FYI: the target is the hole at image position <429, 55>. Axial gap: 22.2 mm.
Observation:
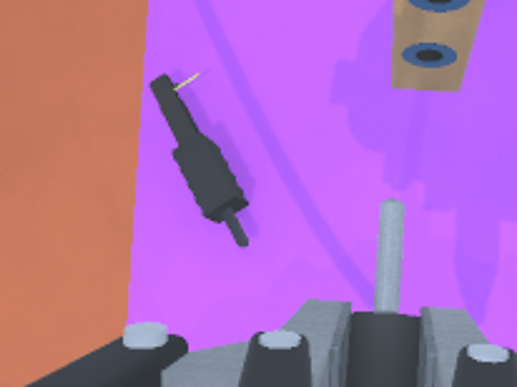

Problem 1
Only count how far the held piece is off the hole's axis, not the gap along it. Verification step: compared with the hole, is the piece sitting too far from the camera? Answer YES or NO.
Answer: YES
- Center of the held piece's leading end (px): (393,201)
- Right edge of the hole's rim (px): (443,56)
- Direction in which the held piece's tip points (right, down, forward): [0.06, -0.95, 0.30]
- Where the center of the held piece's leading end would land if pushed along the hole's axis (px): (400,75)
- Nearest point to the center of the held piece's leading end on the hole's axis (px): (422,190)
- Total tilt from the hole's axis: 0 degrees
